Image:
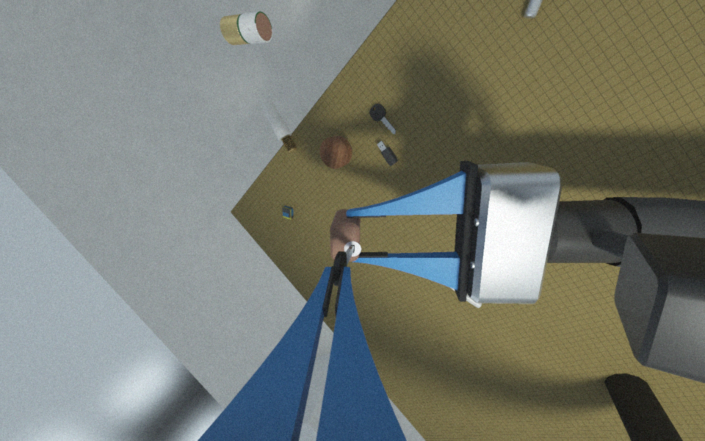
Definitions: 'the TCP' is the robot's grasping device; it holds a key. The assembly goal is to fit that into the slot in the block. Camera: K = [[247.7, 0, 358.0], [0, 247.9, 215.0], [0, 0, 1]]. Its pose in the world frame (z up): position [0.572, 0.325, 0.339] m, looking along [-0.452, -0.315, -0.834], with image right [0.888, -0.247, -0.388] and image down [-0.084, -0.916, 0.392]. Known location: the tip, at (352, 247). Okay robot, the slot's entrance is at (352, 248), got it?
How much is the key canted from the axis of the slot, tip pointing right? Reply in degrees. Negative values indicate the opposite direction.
+9
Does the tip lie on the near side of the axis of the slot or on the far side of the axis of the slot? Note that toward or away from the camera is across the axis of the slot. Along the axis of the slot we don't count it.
near side
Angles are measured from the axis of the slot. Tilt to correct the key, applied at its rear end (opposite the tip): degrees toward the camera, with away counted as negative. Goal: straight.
-4°
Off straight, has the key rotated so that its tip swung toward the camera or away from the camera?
Away from the camera
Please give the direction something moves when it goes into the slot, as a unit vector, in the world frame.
[-0.37, 0.00, -0.93]
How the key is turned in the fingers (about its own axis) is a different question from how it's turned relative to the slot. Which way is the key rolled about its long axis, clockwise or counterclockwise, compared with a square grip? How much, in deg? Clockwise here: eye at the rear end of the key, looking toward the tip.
Can't tell exactly from this view: somewhere between 17° clockwise and 12° counterclockwise. I'd look again from closer, or from another side.
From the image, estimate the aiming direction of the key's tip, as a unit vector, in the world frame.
[-0.25, -0.11, -0.96]
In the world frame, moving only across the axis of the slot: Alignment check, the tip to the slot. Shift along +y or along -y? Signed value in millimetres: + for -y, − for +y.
+3
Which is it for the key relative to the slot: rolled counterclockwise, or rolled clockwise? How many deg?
Hard to tell from this view: probably between 2° clockwise and 28° counterclockwise. I'd look again from closer, or from another side.
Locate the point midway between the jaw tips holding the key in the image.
(338, 270)
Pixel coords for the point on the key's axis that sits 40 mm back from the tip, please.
(338, 271)
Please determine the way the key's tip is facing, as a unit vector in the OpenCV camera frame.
[0.18, -0.25, 0.95]
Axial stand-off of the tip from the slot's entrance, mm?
4 mm
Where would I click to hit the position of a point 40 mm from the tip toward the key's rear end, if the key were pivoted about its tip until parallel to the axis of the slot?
(348, 276)
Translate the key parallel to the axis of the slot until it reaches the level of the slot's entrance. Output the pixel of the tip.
(352, 245)
